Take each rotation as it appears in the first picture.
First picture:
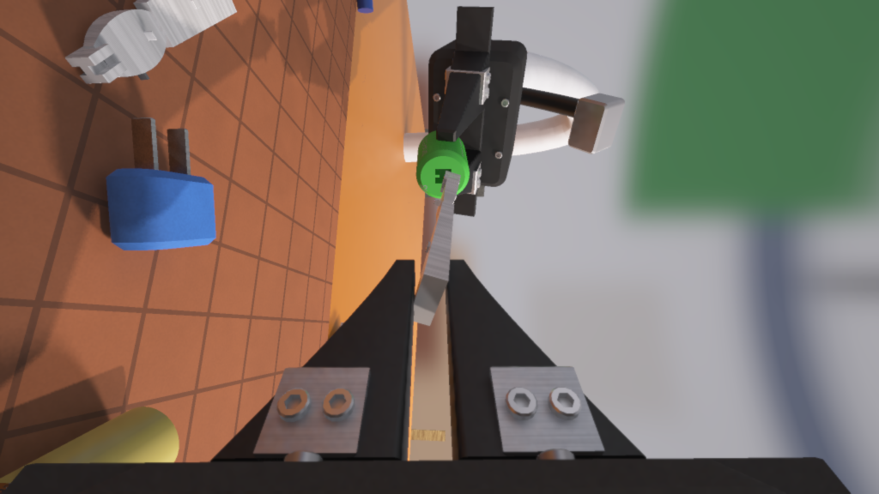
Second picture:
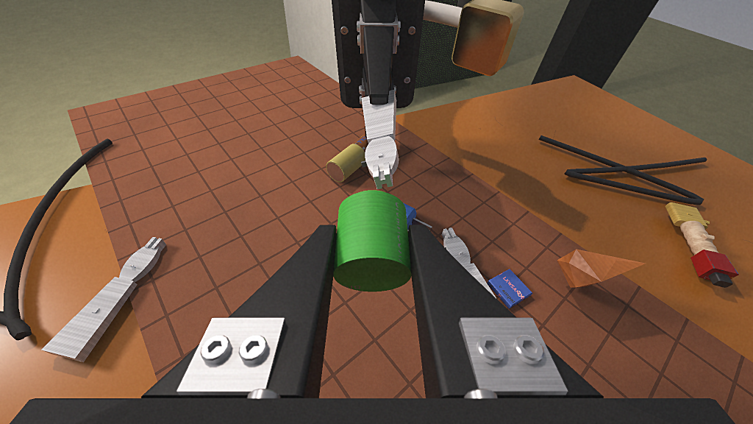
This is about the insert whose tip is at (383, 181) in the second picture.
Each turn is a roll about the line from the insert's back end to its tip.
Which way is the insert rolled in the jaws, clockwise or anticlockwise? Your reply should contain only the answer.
clockwise

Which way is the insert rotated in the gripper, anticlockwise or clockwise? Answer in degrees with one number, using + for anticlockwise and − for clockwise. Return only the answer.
-15

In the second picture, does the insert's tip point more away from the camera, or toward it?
toward
